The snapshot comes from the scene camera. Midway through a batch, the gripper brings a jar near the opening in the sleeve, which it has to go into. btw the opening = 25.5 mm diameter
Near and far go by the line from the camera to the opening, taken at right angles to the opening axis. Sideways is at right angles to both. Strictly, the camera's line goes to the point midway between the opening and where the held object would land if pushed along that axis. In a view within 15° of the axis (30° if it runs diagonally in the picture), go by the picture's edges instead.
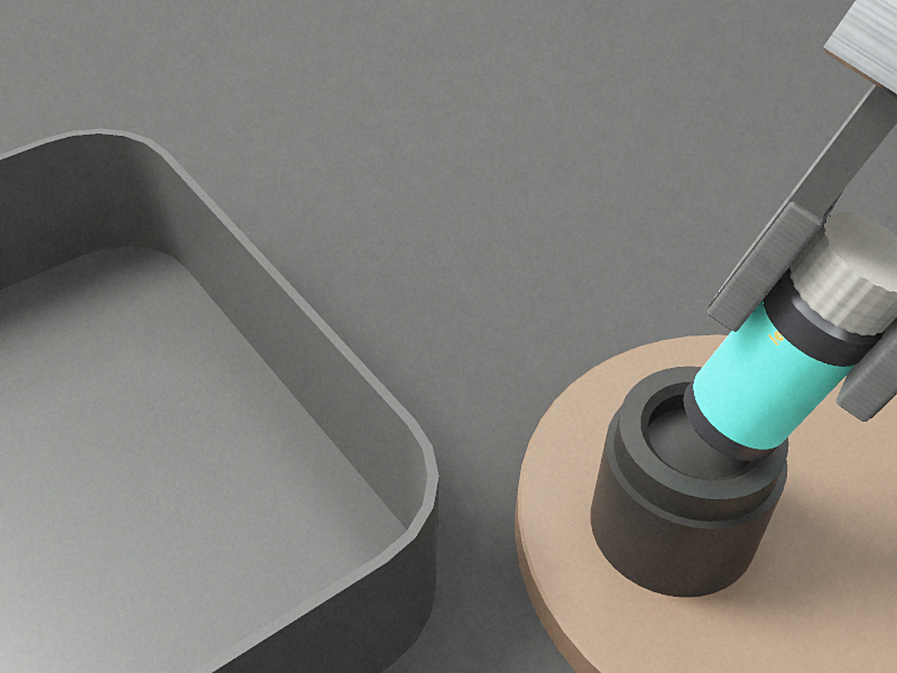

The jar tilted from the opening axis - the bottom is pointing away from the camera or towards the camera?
Towards
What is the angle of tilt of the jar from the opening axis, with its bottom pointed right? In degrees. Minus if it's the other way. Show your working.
Bottom at [725, 423]
50 mm back along its center line: [855, 274]
If it were straight, that would be at [779, 266]
The difference has a component of 76.2 px right
At about 5.24 px/mm, that's 76.2 / 5.24 = 14.5 mm
Its top leans asin(14.5 / 50) = 17° that way, so its bottom points left
Final answer: -17
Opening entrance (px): [703, 429]
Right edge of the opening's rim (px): [756, 447]
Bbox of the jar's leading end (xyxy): [687, 389, 764, 458]
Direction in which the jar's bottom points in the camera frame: [-0.34, 0.65, 0.68]
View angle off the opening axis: 40°
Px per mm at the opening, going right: 4.4
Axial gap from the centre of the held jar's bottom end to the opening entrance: 3.4 mm
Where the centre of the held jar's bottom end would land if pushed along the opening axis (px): [722, 432]
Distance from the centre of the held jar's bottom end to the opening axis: 4.5 mm
